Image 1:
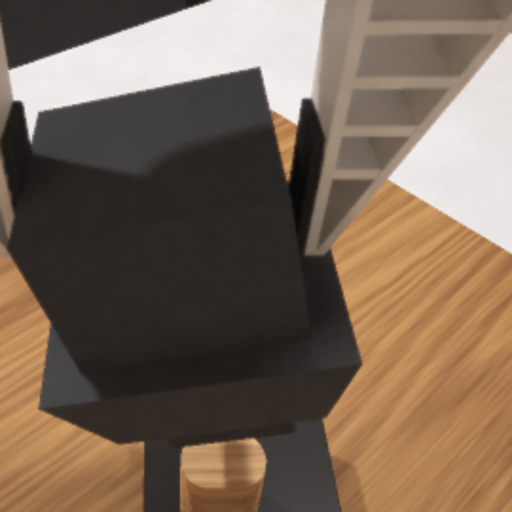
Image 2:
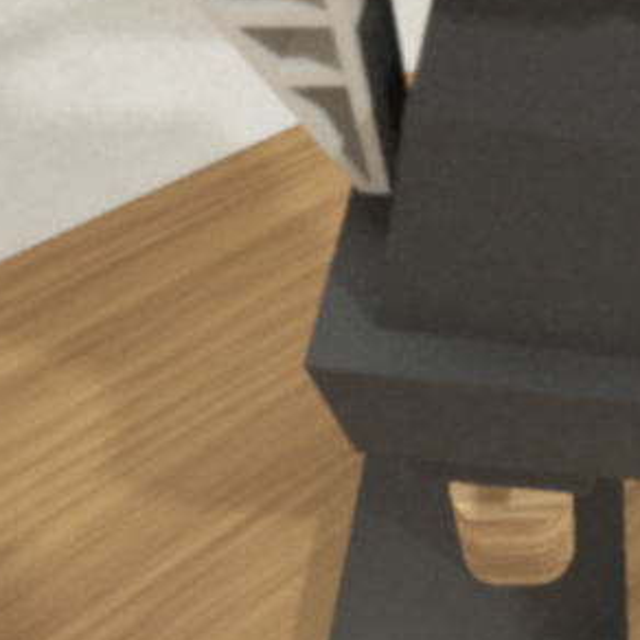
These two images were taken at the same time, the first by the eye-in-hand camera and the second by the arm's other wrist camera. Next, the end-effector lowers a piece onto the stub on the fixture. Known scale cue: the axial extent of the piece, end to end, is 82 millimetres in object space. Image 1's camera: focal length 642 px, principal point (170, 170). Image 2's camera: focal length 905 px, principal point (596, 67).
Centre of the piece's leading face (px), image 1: (227, 395)
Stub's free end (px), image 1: (223, 459)
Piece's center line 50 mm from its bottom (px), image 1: (185, 269)
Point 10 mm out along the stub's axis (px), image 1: (225, 441)
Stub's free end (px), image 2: (510, 480)
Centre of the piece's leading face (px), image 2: (500, 420)
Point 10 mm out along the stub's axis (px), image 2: (507, 454)
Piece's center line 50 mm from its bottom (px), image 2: (557, 225)
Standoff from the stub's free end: 27 mm
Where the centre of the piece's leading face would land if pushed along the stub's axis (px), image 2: (510, 495)
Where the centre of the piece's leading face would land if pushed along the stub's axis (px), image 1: (222, 449)
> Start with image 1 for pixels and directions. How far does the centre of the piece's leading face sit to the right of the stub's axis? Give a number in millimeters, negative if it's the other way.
-1
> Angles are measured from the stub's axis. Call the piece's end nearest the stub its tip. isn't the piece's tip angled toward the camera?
no
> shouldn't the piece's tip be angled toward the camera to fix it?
yes
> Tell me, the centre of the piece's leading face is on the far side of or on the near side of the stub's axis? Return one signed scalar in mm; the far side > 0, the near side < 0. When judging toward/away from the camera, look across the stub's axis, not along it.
+3
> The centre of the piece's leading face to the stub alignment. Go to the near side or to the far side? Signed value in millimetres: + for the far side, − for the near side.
-3
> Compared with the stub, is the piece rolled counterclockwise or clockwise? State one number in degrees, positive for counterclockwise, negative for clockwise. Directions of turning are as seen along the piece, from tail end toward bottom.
0
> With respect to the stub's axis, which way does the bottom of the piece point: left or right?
Right
